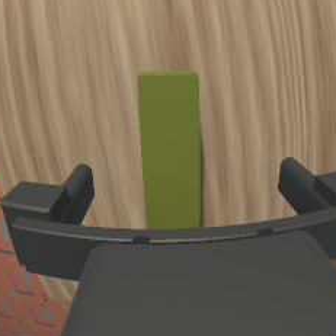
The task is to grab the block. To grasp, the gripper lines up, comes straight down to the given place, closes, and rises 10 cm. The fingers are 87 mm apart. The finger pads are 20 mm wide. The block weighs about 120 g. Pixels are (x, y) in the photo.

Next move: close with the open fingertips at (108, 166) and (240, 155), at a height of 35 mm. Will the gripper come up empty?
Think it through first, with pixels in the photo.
Way in: clear.
Between the pads: nothing. They close 3 mm short of it.
Answer: Yes
